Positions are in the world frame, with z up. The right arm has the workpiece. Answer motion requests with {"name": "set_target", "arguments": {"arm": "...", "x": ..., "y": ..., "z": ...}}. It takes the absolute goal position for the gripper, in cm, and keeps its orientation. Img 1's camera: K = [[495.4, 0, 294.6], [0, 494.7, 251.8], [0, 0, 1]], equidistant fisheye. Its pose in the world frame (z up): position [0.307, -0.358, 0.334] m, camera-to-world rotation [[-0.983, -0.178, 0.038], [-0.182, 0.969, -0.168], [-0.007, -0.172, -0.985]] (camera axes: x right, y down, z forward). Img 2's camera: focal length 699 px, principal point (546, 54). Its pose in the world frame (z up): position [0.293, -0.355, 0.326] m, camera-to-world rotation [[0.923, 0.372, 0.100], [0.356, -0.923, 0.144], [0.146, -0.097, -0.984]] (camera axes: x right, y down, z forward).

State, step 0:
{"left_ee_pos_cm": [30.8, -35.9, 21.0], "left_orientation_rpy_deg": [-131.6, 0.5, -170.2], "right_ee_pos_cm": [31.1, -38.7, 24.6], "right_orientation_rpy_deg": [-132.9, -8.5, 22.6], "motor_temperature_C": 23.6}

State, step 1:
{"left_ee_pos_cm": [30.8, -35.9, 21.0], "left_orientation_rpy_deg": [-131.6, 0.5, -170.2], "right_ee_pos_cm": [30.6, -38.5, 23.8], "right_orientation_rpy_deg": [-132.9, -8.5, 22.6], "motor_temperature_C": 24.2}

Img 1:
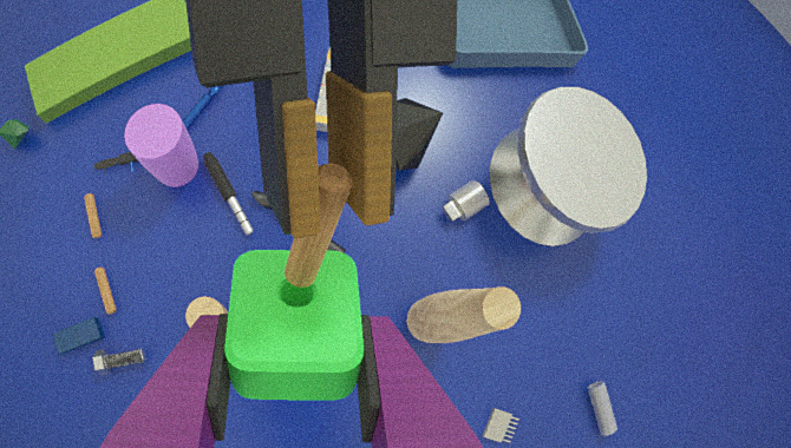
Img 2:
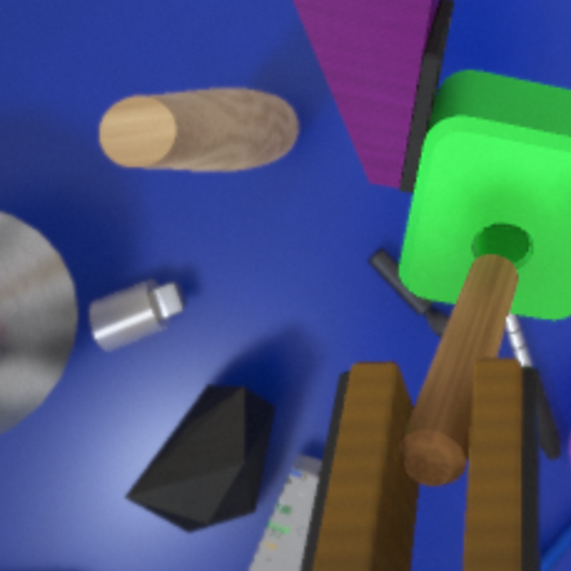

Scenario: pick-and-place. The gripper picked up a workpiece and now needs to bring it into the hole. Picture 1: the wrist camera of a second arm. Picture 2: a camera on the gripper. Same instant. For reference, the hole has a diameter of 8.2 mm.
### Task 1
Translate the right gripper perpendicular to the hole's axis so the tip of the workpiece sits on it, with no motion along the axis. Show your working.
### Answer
Now at [30.6, -38.5, 23.8]
Move by [0.0, 0.2, 0.1]
x: 30.6 + 0.0 = 30.6
y: -38.5 + 0.2 = -38.3
z: 23.8 + 0.1 = 23.9
=> {"name": "set_target", "arguments": {"arm": "right", "x": 30.6, "y": -38.3, "z": 23.9}}

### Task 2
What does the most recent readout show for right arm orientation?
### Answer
[-132.9, -8.5, 22.6]
